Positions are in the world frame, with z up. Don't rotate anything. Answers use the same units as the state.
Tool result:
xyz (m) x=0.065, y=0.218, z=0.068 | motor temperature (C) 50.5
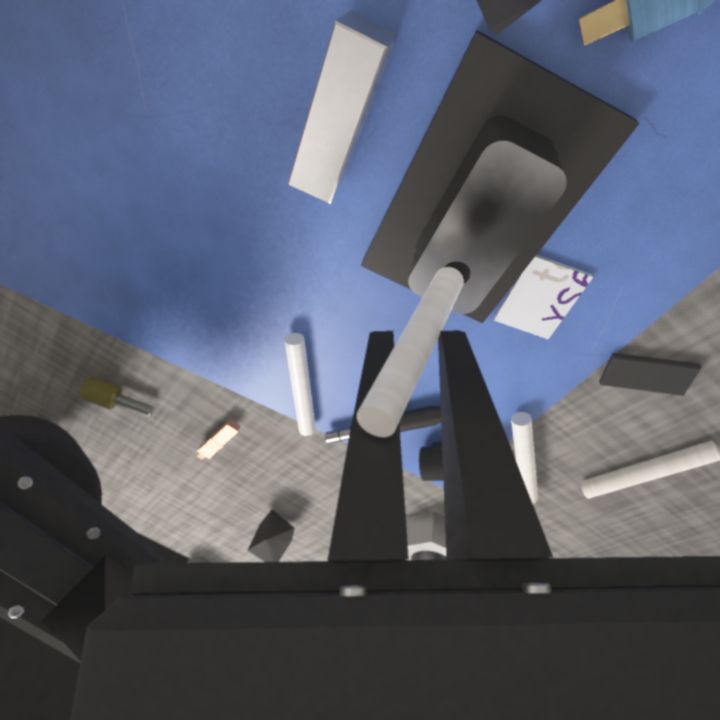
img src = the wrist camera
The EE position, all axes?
x=0.065, y=0.218, z=0.068
